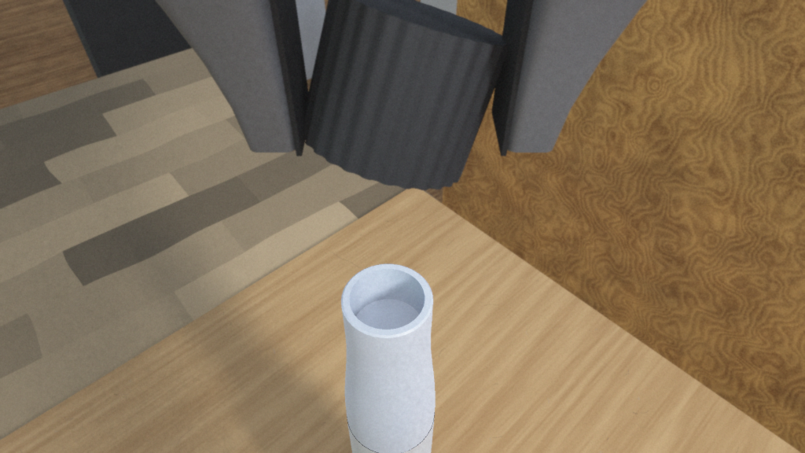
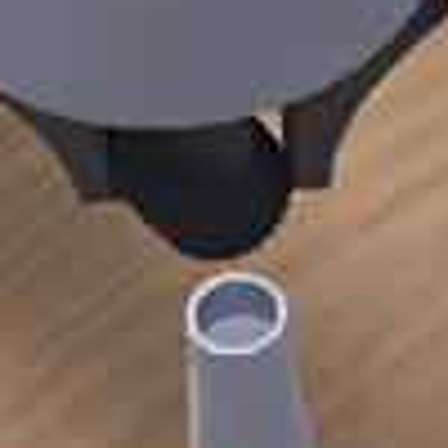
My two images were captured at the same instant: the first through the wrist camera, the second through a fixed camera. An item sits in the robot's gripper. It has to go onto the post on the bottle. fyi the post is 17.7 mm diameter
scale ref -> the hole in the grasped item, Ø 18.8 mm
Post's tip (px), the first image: (387, 297)
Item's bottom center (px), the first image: (382, 149)
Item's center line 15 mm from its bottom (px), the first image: (412, 48)
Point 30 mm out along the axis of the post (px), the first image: (383, 177)
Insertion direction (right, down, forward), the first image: [0.00, 0.70, 0.71]
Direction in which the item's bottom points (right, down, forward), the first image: [-0.29, 0.84, 0.47]
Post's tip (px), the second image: (236, 313)
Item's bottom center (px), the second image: (223, 191)
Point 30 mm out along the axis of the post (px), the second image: (224, 202)
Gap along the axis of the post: 34 mm
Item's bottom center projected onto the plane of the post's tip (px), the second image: (236, 319)
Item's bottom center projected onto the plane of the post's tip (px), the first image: (387, 292)

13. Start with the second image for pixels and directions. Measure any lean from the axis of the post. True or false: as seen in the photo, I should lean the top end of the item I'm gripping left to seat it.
False

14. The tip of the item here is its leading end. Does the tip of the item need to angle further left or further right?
Further left

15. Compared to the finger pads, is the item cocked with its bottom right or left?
Right

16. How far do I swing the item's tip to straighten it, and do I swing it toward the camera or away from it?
15°, toward the camera

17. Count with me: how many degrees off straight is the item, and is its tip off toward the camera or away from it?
15 degrees, away from the camera.

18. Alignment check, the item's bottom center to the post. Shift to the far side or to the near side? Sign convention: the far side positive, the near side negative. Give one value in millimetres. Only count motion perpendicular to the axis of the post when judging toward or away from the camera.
1
